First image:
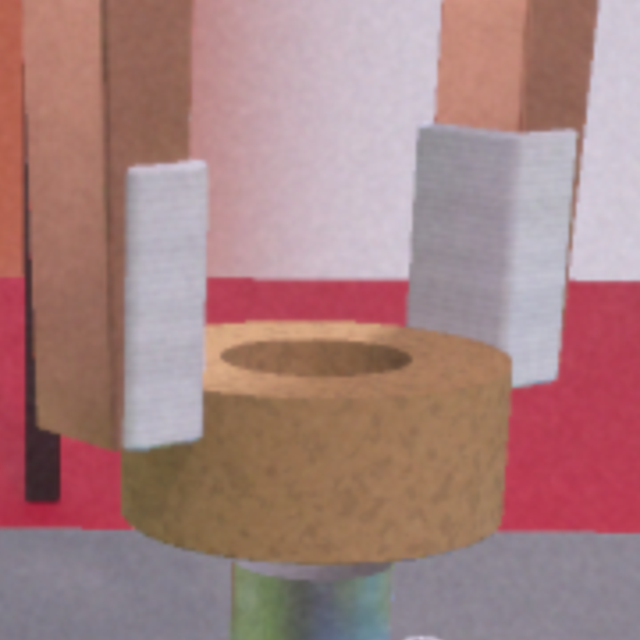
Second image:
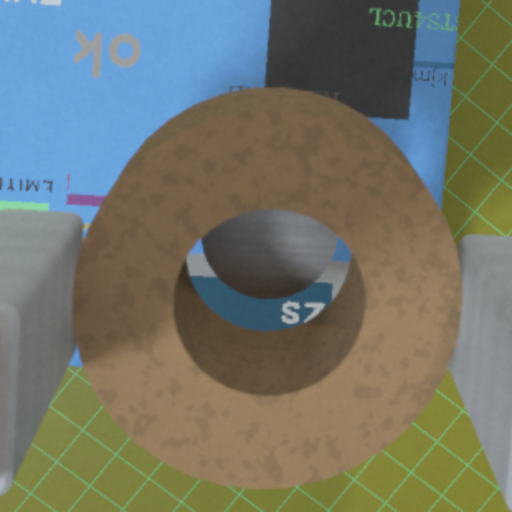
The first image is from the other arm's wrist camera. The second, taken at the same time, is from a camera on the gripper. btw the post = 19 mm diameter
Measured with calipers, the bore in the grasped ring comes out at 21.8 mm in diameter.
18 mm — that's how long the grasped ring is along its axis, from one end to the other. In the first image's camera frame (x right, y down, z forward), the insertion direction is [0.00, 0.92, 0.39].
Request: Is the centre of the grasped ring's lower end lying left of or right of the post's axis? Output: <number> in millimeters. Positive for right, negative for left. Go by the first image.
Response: -0.6
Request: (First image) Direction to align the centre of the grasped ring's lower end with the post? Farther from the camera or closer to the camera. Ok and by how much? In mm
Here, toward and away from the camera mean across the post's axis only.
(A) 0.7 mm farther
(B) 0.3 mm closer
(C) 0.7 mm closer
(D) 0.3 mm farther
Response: C
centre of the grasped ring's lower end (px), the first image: (309, 512)
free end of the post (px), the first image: (313, 558)
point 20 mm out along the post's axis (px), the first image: (320, 388)
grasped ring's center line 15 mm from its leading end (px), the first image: (314, 384)
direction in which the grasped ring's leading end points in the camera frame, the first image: [0.00, 0.92, 0.39]
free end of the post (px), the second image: (269, 233)
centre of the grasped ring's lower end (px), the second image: (269, 251)
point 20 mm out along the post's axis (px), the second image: (269, 285)
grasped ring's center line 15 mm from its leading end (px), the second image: (269, 293)
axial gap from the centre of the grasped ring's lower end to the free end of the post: 5.2 mm
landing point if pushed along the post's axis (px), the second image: (269, 239)
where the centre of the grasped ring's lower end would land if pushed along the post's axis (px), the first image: (308, 556)
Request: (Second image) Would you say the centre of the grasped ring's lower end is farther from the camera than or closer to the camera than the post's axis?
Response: farther
